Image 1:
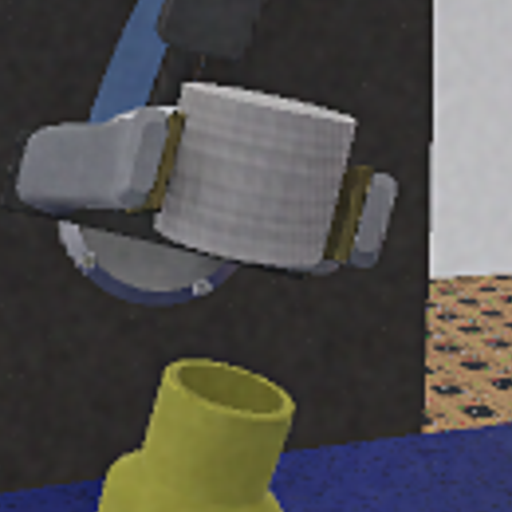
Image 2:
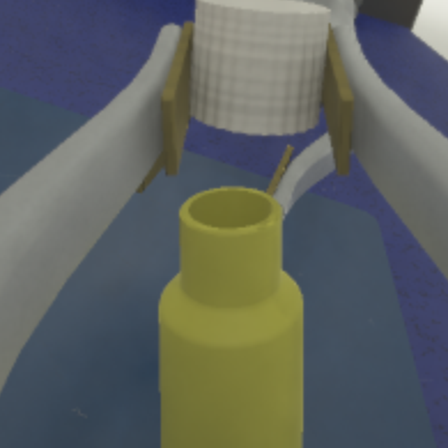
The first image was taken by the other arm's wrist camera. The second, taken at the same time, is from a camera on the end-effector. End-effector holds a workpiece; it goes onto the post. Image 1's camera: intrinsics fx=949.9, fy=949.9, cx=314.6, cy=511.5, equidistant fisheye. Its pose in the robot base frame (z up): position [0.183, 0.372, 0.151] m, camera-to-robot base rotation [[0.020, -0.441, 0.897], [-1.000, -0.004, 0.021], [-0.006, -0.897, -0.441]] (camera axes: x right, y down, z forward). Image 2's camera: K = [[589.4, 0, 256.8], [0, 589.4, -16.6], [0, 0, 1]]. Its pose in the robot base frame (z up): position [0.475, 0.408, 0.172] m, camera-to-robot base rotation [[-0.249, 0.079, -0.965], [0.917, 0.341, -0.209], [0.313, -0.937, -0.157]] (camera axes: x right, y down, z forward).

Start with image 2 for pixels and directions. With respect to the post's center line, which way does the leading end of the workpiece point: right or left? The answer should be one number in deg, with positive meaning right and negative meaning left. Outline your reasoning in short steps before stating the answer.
Leading end at (253, 112)
20 mm back along its center line: (261, 25)
If it were straight, that would be at (253, 25)
The difference has a component of 8.3 px right
At about 4.45 px/mm, that's 8.3 / 4.45 = 1.9 mm
Its rear end leans asin(1.9 / 20) = 5° that way, so its leading end points left
=> -5
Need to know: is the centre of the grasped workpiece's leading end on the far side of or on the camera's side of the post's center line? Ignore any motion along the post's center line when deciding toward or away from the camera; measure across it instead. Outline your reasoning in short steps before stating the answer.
Image 2: leading end at (253, 112), post at (230, 207)
Image 1: leading end at (238, 240), post at (231, 387)
Let g be the gap along the axis, d the offset away from image 2's camera, and s the offset to the right in image 2
s ≈ 5.4 mm
In image 2 it looks 20.1 mm out along the axis: 0.9 g + 0.43 d - 0.01 s = 20.1
In image 1 it looks 25.1 mm out along the axis: 0.94 g - 0.32 d - 0.09 s = 25.1
Solving: g = 25.2 mm, d = -5.9 mm
=> camera's side
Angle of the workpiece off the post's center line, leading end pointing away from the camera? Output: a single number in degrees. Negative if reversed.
0
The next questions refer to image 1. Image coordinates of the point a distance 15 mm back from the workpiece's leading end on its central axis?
(257, 157)
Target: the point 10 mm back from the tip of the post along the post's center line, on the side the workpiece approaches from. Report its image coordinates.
(247, 336)
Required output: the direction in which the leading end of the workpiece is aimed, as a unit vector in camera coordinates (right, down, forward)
[-0.23, 0.86, 0.46]
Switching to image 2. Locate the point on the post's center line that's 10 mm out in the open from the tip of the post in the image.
(230, 167)
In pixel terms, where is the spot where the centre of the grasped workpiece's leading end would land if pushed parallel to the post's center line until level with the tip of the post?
(253, 219)
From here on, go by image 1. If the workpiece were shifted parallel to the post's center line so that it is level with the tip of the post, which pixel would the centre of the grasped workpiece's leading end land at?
(198, 368)
